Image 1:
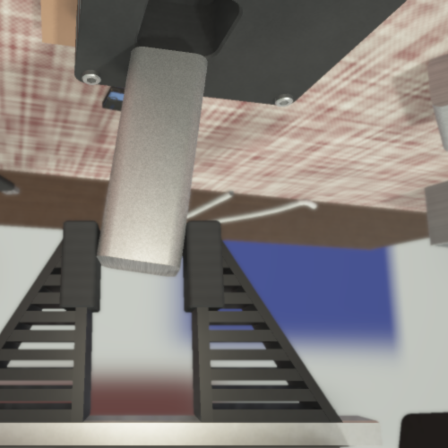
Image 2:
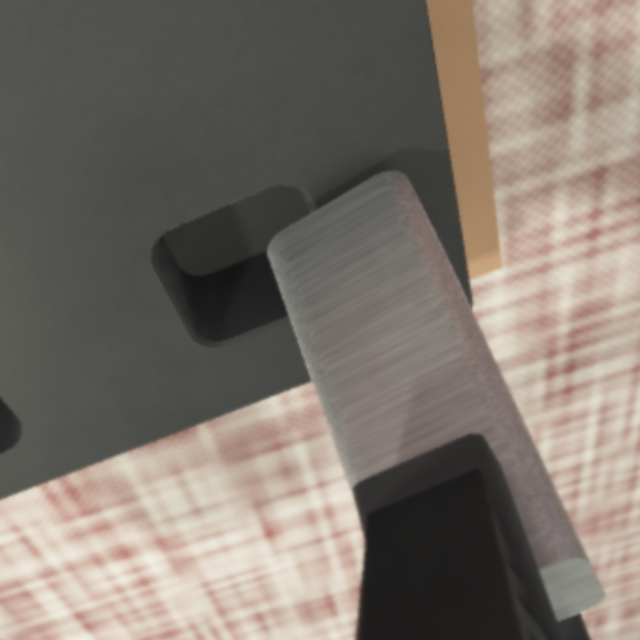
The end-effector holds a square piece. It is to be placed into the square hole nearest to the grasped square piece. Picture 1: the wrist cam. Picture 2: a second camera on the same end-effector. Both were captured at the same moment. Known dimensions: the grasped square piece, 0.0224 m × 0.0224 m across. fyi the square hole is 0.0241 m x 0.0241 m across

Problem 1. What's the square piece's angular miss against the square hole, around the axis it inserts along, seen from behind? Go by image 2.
12 degrees counterclockwise
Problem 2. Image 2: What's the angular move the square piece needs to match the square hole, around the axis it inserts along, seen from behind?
12 degrees clockwise
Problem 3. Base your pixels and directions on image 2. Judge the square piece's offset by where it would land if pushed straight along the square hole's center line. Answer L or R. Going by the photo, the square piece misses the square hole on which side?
R
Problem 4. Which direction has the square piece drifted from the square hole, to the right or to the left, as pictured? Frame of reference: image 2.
It has drifted to the right.
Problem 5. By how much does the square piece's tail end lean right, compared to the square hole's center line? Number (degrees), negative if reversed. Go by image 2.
0
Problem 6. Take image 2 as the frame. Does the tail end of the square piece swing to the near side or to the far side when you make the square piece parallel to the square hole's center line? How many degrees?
Near side, 8 degrees
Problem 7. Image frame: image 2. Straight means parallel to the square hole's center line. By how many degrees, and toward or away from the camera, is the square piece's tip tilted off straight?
8 degrees, toward the camera.
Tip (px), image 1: (167, 73)
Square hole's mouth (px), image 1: (185, 29)
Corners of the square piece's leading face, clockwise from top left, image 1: (130, 44), (209, 55), (199, 98), (132, 89)
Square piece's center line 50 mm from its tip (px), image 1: (143, 230)
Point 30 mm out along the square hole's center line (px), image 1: (187, 132)
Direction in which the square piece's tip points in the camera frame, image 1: [0.15, -0.97, 0.19]
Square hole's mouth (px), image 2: (248, 272)
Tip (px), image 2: (356, 249)
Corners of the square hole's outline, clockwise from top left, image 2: (145, 242), (301, 178), (340, 298), (203, 352)
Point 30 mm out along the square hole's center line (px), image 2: (292, 414)
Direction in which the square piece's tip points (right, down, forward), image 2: [-0.25, -0.86, 0.45]
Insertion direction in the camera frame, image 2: [-0.20, -0.80, 0.57]
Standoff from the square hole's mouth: 0.3 cm
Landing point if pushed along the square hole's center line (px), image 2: (350, 235)
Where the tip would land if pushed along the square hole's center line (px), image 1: (167, 63)
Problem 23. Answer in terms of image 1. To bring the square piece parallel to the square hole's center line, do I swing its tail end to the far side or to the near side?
Far side
